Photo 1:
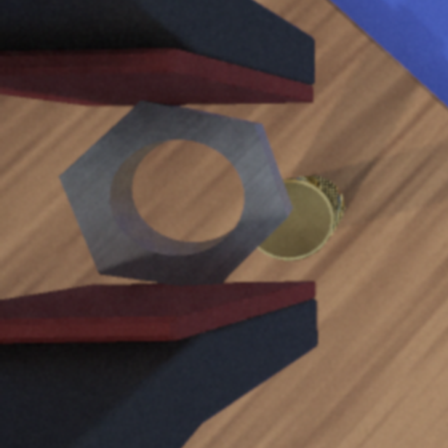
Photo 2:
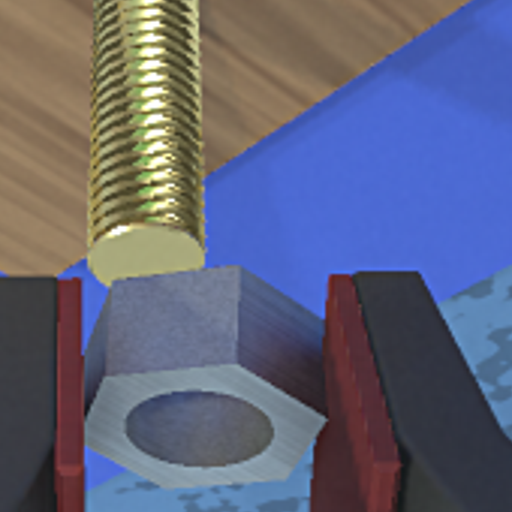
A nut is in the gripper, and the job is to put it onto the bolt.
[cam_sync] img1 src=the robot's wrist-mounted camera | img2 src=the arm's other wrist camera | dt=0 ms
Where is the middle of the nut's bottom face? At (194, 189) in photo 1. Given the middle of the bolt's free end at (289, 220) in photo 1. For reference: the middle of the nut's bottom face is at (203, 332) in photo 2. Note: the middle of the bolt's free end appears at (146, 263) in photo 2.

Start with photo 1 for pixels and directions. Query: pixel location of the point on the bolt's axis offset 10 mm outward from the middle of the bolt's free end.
(281, 225)
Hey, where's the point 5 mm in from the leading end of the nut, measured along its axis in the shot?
(185, 194)
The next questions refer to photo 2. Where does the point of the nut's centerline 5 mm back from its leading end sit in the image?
(200, 389)
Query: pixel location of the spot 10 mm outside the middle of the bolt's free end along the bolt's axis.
(146, 363)
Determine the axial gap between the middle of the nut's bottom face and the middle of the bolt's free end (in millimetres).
12
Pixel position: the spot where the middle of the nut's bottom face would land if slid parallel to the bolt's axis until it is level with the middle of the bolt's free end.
(200, 203)
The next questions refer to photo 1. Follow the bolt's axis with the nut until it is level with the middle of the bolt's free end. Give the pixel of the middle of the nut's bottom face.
(216, 186)
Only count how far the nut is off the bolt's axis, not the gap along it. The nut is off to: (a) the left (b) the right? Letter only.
a
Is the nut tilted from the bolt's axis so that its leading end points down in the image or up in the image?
Up
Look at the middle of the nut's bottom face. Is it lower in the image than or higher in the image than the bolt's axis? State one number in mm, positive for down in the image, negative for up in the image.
-4
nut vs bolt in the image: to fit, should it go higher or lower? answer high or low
low
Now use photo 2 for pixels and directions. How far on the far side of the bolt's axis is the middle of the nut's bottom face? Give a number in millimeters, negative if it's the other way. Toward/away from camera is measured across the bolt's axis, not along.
-7
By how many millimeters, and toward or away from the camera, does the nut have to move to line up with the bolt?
7 mm away from the camera.
